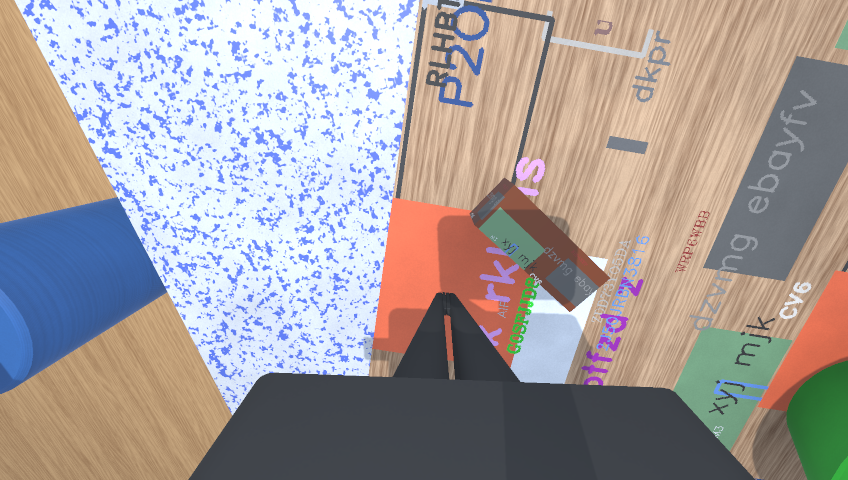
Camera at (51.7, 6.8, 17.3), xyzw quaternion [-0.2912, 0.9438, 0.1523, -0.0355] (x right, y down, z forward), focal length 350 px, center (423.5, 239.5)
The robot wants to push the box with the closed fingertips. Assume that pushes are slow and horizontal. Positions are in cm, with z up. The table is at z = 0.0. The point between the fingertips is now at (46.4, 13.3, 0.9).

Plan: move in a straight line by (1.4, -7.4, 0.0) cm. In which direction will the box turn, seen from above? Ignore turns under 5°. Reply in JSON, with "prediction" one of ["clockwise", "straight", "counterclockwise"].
{"prediction": "clockwise"}

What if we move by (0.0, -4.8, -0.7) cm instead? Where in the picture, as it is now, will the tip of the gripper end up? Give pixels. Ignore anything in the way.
(500, 218)

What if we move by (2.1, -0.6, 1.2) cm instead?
(417, 274)

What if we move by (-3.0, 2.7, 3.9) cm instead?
(468, 415)
